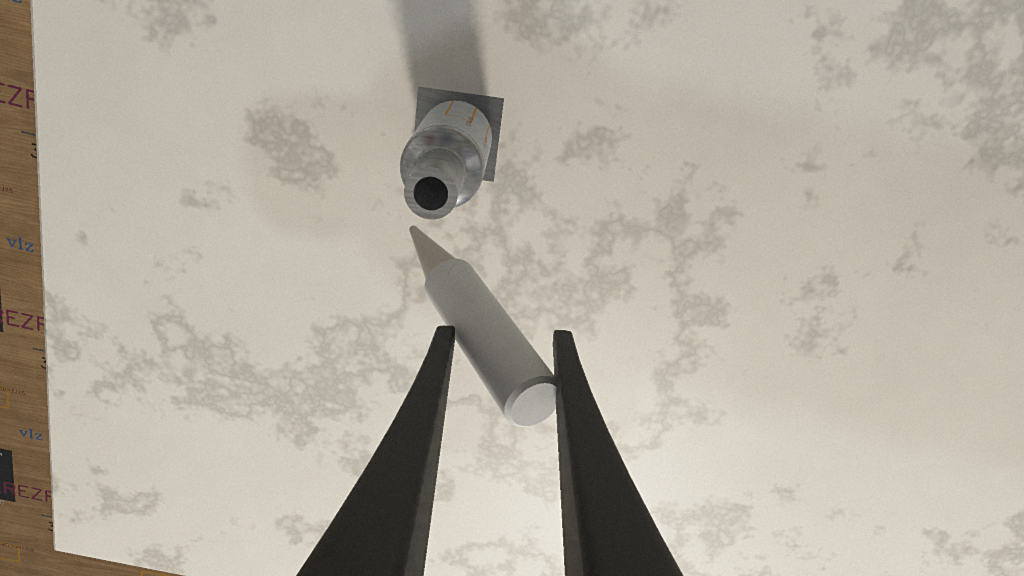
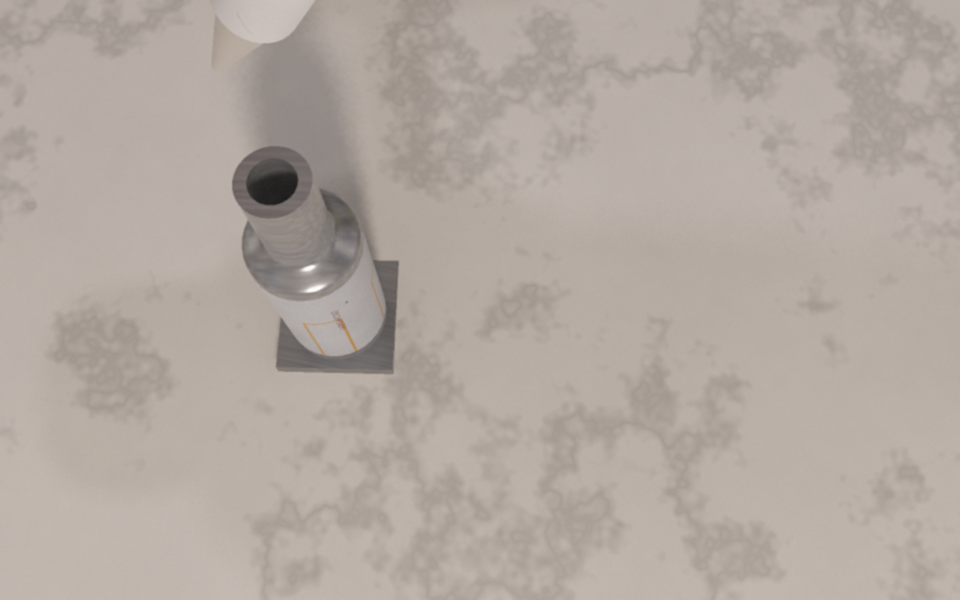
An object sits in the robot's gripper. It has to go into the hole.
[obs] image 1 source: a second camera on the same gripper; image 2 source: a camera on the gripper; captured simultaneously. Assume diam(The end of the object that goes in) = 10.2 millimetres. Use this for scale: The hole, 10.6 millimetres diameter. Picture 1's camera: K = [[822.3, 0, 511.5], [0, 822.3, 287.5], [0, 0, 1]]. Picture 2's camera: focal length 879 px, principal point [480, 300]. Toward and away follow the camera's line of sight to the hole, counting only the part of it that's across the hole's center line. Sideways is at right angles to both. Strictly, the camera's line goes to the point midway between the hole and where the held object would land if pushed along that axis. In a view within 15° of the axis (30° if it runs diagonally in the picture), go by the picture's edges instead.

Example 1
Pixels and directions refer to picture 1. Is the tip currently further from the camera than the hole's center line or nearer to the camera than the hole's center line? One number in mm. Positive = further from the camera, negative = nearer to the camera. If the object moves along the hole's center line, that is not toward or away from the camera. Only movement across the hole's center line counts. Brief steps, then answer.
Picture 1: tip at [412, 228], hole at [430, 193]
Picture 2: tip at [217, 66], hole at [272, 181]
Let g be the gap along the axis, d the offset away from picture 1's camera, and s the offset to the right in picture 1
s ≈ -0.6 mm
In picture 1 it looks 10.2 mm out along the axis: 0.29 g + 0.96 d = 10.2
In picture 2 it looks 20.3 mm out along the axis: 0.49 g - 0.59 d - 0.64 s = 20.3
Solving: g = 39.2 mm, d = -1.2 mm
So: -1.2
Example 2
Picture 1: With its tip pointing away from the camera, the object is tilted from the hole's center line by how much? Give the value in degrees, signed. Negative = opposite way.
0
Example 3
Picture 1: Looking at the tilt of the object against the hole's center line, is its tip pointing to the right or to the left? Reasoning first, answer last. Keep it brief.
Tip at [412, 228]
50 mm back along its center line: [490, 340]
If it were straight, that would be at [378, 305]
The difference has a component of 118.5 px to the right
At about 4.79 px/mm, that's 118.5 / 4.79 = 24.7 mm
Its tail end leans asin(24.7 / 50) = 30° that way, so its tip points to the left
So: left
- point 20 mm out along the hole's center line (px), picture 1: [422, 212]
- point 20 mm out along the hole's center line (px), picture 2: [247, 132]
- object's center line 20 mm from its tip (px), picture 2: [246, 16]
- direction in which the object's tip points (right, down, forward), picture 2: [-0.46, 0.12, 0.88]
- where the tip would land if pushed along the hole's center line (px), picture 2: [272, 175]
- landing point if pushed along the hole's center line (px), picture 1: [430, 189]
